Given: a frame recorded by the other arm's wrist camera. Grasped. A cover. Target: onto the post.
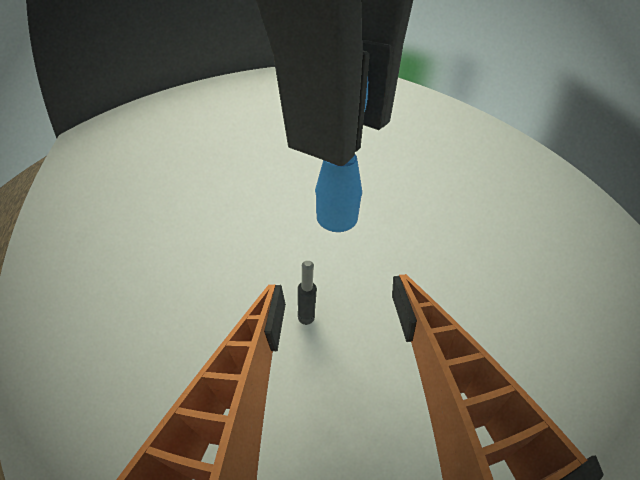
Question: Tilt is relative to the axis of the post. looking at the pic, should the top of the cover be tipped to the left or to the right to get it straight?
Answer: right
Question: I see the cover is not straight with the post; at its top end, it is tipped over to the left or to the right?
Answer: It is tipped to the left.
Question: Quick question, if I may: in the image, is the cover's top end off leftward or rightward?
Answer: It is off 3° leftward.
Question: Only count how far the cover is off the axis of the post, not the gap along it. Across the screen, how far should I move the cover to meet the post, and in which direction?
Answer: 9.6 mm to the left
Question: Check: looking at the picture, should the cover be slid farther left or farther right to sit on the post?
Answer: Farther left
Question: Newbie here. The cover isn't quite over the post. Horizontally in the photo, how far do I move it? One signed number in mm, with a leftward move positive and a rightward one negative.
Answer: +9.6 mm
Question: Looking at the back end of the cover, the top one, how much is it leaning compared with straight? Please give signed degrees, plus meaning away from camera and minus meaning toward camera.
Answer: -7°
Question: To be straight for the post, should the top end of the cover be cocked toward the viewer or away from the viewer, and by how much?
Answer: Away from the viewer, 7°
